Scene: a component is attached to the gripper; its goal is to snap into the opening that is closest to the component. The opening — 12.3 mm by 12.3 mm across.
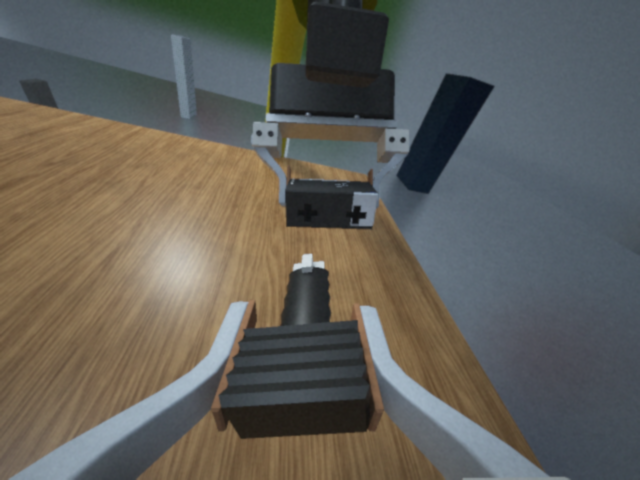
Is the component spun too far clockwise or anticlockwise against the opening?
anticlockwise

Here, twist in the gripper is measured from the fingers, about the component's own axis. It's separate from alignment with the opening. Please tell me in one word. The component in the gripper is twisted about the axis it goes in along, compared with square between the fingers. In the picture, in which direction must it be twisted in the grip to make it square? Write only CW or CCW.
CW

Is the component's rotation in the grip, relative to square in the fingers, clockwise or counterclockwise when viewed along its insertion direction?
Counterclockwise

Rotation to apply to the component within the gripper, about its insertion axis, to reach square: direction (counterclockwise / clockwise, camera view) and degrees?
clockwise, 11°

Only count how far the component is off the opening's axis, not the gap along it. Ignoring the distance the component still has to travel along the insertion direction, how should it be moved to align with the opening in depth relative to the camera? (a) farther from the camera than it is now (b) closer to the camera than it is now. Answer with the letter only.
a

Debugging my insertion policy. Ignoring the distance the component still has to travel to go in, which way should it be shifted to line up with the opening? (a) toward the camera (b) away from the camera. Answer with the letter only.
b

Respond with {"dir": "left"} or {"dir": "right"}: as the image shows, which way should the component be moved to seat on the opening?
{"dir": "left"}

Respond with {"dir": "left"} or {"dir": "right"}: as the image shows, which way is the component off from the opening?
{"dir": "right"}

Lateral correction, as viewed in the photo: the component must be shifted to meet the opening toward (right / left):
Left
